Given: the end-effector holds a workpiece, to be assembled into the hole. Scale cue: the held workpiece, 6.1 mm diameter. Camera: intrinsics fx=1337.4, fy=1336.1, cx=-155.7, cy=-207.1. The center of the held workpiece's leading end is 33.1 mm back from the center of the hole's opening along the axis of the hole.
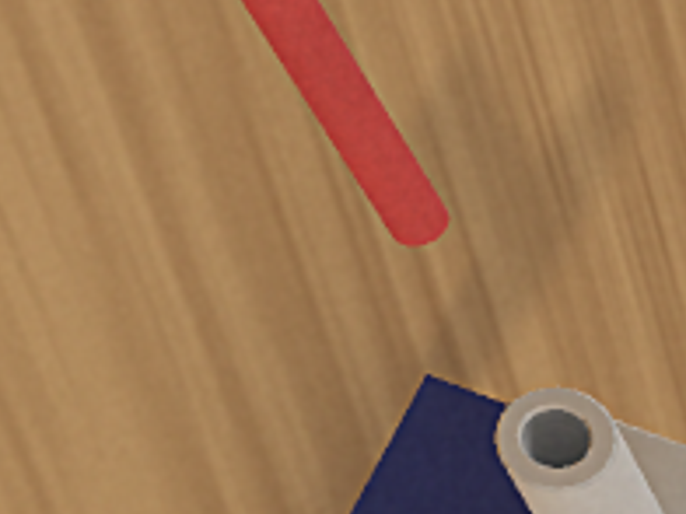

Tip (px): (418, 221)
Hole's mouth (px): (554, 436)
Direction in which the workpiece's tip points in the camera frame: [0.55, 0.77, 0.32]
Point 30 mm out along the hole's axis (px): (451, 253)
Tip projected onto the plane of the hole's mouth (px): (532, 422)
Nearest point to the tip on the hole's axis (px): (440, 232)
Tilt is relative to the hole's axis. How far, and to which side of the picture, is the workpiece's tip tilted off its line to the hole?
1.9° to the right
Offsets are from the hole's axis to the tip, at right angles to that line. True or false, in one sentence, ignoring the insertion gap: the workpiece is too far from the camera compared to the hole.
True, it is too far from the camera.
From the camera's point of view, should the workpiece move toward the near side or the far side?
Toward the near side.
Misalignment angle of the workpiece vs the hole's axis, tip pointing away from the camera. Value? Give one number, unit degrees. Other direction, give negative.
-0.8
